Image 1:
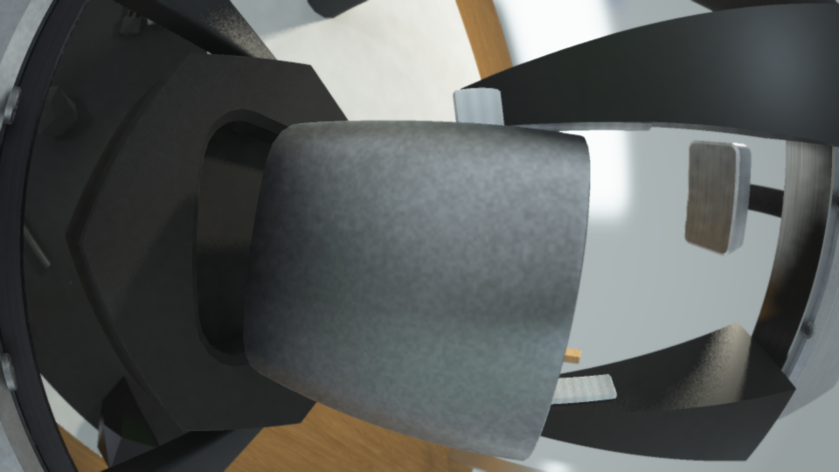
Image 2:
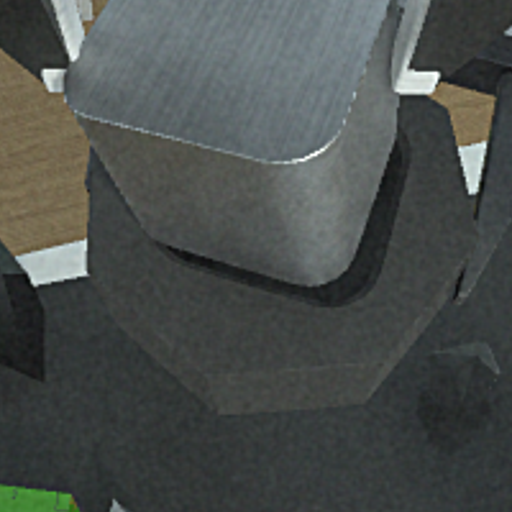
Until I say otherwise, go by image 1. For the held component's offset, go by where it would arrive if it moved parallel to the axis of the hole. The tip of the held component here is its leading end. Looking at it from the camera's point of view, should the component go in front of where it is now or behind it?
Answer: front
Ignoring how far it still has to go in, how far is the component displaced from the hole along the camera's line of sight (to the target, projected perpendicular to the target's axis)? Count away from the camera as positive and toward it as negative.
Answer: +2.7 mm
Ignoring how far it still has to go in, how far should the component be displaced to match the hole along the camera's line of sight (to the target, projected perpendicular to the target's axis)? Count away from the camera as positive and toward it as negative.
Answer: -2.7 mm
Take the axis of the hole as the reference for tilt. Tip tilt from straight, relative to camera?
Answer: 3° toward the camera.
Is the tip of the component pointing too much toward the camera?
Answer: Yes
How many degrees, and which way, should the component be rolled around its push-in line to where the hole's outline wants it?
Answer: 3° counterclockwise.
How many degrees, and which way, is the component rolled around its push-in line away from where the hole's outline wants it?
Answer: 3° clockwise.
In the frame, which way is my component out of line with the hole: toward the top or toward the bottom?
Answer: bottom
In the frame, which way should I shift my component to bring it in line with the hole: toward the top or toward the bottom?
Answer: top
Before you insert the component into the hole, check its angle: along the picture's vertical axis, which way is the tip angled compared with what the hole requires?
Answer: Up
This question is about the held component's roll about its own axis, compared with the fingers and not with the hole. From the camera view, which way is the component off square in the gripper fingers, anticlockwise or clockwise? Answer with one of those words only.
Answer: clockwise
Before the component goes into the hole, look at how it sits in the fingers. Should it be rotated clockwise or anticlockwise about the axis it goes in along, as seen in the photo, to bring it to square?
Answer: It should be rotated anticlockwise.
